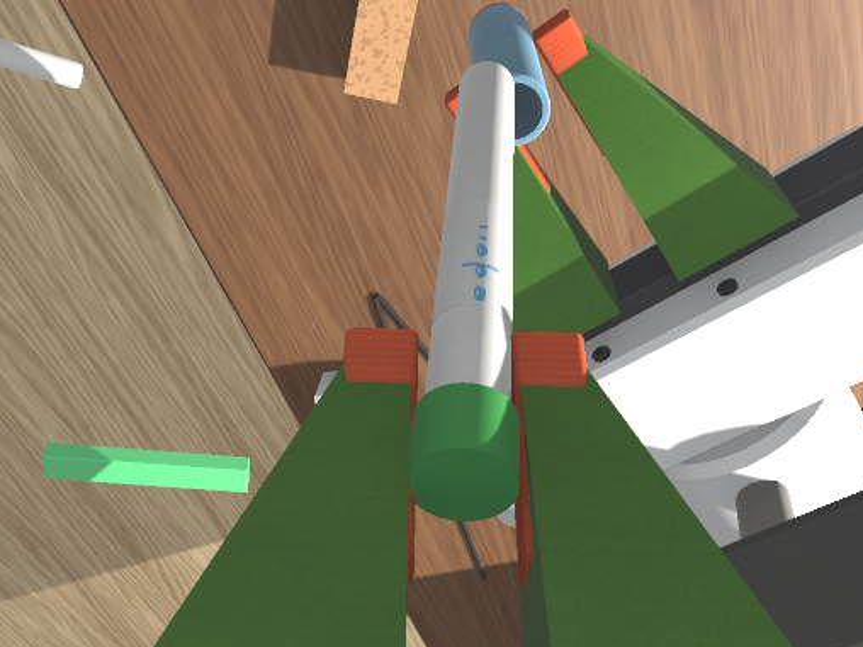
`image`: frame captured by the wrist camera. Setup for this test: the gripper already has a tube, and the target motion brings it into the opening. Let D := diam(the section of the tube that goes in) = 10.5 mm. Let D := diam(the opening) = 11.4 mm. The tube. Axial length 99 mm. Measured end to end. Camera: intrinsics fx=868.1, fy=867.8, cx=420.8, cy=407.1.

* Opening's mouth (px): (513, 111)
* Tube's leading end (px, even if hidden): (486, 85)
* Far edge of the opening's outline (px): (517, 139)
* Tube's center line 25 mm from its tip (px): (482, 150)
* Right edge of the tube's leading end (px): (511, 81)
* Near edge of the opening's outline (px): (509, 83)
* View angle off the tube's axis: 25°
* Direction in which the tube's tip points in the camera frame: [0.08, -0.70, 0.71]
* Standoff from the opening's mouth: 1.3 mm
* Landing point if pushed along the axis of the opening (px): (486, 83)
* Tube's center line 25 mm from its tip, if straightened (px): (494, 140)

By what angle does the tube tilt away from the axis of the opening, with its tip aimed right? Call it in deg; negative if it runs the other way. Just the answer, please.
5

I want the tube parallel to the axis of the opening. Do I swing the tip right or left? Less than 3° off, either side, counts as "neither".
Left

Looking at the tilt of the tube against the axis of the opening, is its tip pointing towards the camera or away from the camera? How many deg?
Towards, 3°

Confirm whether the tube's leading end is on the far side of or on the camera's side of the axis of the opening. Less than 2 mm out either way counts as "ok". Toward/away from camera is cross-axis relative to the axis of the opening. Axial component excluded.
Camera's side

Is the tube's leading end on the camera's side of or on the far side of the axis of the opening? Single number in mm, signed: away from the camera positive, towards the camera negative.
-6.7
